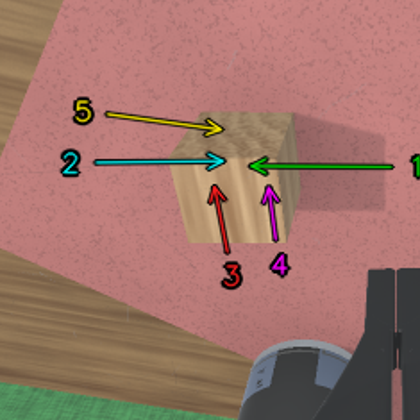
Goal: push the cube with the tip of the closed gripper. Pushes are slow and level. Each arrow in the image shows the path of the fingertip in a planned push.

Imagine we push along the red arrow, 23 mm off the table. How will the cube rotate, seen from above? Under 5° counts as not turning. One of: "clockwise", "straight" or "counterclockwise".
clockwise
